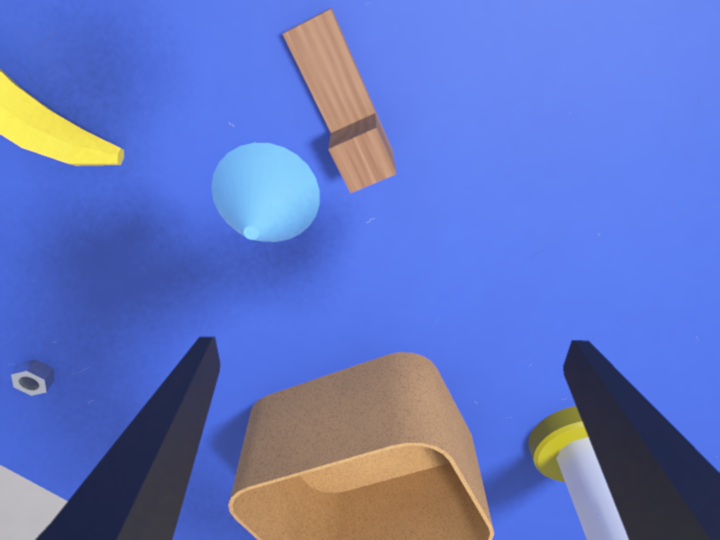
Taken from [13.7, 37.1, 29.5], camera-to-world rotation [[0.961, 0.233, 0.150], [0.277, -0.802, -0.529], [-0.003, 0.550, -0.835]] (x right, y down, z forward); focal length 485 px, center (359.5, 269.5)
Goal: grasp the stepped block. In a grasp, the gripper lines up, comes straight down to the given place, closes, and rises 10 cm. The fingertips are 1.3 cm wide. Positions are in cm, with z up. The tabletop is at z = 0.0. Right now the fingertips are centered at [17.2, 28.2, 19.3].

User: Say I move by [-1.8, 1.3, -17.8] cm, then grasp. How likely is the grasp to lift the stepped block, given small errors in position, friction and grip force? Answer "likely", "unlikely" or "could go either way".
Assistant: unlikely

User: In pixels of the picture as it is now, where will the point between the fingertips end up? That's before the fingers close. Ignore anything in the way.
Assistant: [353, 113]
